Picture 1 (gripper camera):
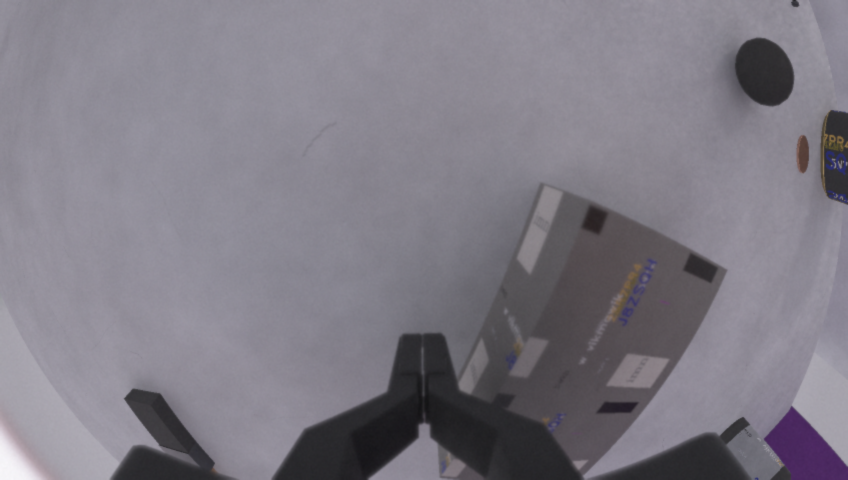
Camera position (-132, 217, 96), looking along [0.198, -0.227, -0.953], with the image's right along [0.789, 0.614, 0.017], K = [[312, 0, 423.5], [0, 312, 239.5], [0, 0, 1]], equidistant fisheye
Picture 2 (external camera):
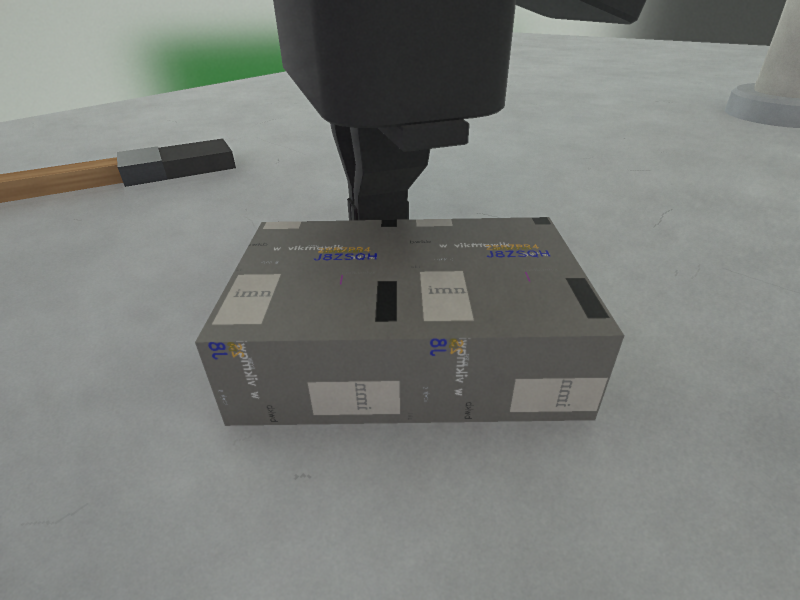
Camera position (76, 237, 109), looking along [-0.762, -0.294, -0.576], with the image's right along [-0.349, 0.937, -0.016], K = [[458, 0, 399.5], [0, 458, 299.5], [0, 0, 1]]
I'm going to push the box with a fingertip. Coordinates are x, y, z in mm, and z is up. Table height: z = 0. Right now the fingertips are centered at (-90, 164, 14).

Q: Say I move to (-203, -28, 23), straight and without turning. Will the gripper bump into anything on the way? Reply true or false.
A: false

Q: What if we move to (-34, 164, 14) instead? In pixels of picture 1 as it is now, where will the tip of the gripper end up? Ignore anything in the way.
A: (528, 415)
